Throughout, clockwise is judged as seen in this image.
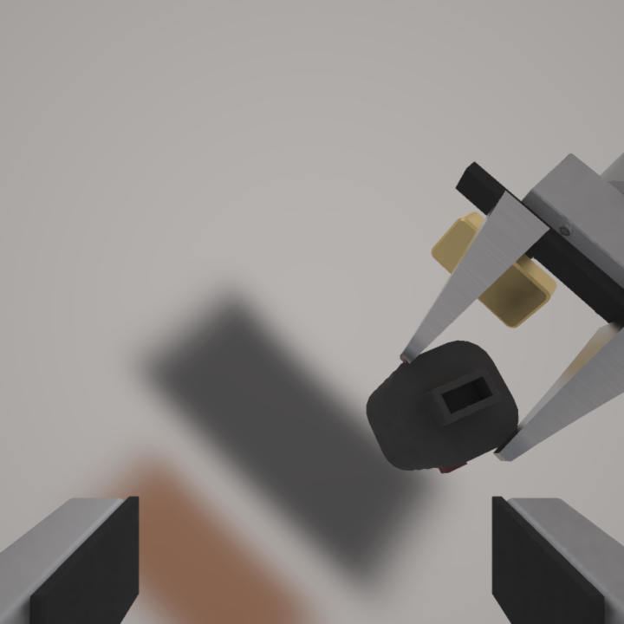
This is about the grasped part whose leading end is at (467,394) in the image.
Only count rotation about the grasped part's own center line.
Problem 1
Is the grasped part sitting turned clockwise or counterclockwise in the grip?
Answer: Clockwise

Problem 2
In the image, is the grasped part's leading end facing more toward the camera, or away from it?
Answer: Toward
